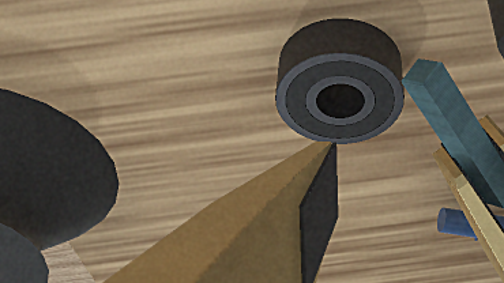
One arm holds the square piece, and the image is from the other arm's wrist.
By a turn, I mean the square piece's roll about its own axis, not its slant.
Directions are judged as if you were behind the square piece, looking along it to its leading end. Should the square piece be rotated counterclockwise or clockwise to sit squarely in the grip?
Counterclockwise
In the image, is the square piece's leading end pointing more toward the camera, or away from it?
Toward
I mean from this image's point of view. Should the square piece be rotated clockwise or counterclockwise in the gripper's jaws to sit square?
Clockwise
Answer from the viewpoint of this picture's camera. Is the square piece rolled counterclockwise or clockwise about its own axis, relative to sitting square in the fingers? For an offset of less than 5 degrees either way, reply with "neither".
Counterclockwise
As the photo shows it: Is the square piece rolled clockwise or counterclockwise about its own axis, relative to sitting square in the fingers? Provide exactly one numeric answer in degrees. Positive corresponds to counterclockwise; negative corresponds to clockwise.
28
